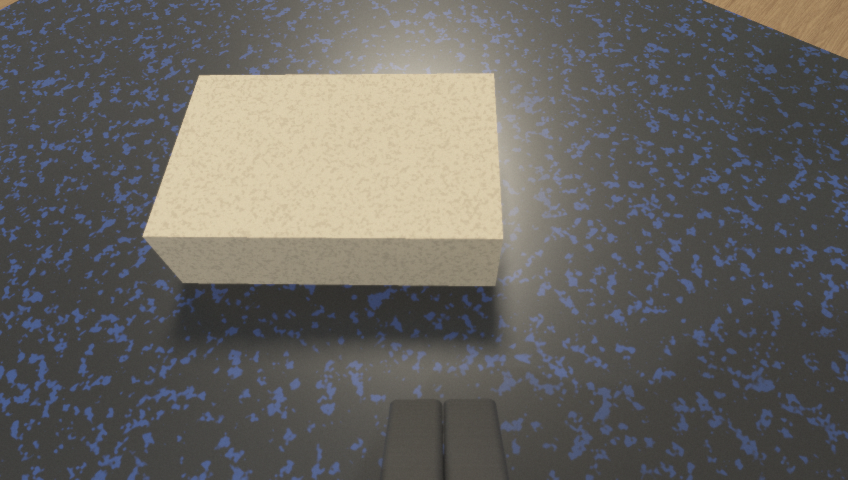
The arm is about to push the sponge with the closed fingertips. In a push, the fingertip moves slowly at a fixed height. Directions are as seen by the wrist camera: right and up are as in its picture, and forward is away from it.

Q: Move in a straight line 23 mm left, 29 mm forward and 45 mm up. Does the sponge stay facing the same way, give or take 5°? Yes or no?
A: Yes

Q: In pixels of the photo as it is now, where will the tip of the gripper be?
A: (362, 235)

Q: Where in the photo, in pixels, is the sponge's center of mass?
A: (341, 176)
